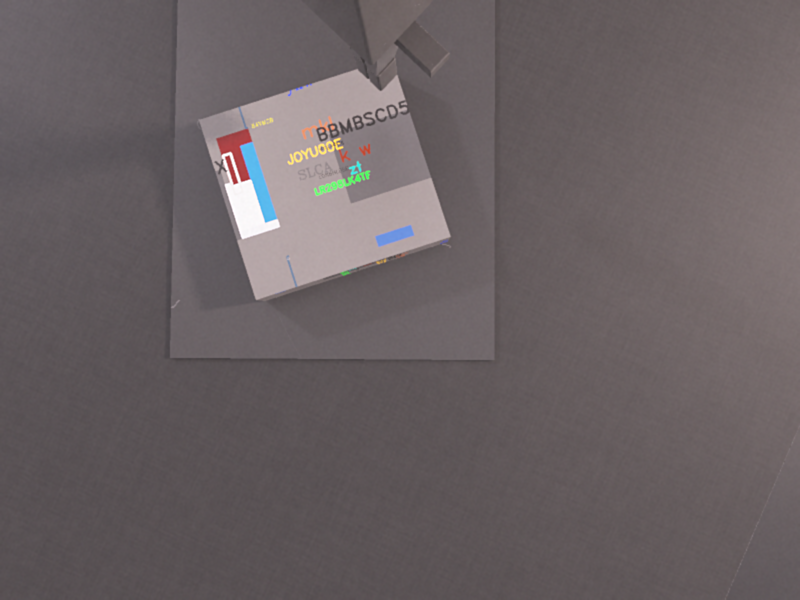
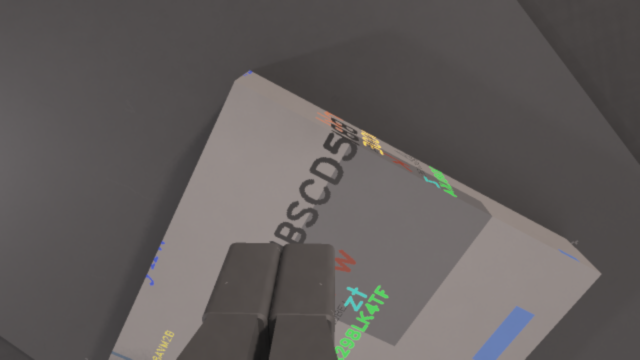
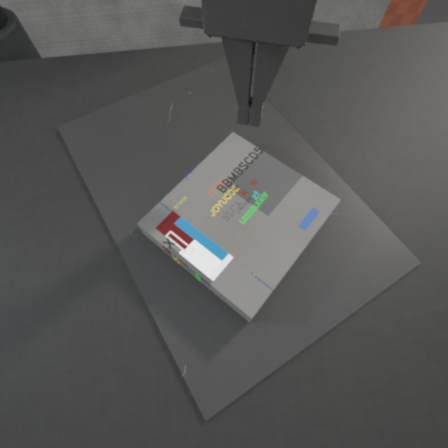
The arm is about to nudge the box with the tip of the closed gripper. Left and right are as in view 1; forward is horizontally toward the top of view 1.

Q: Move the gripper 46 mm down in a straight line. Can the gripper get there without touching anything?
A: Yes
